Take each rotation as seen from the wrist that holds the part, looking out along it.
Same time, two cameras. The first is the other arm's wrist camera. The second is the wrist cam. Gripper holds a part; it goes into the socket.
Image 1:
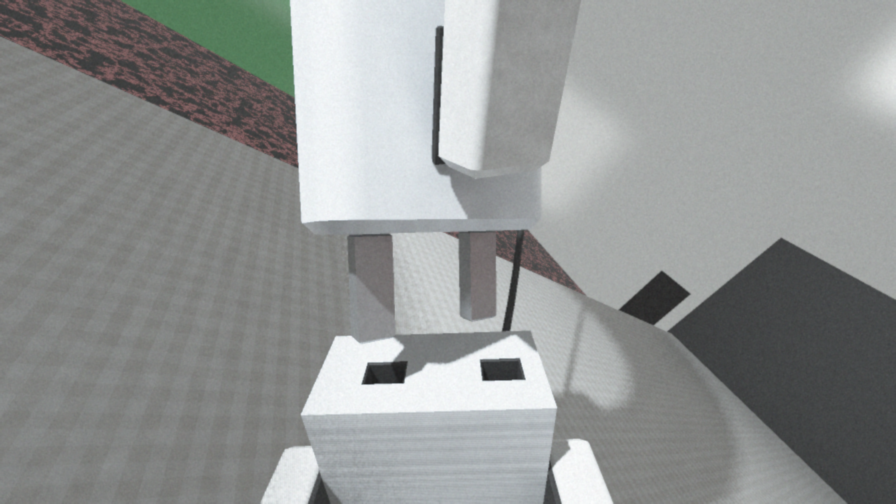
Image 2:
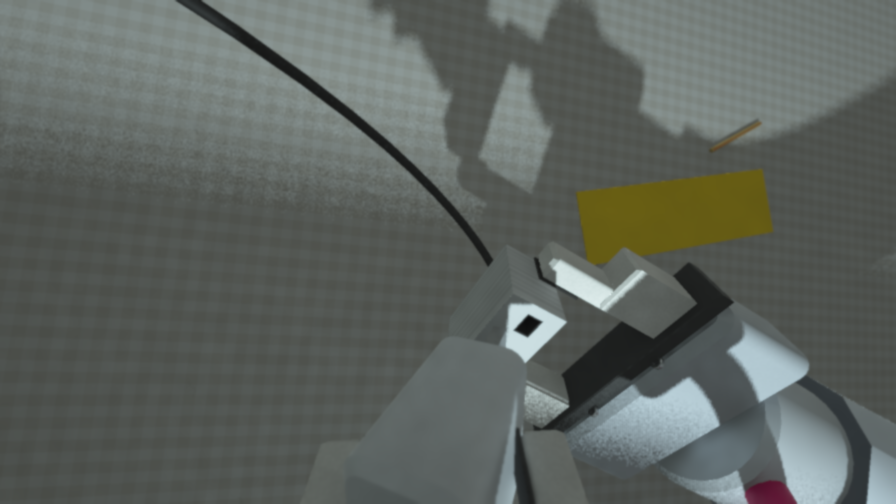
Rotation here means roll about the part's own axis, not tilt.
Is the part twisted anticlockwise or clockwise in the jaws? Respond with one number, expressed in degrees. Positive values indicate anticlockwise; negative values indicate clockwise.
-4
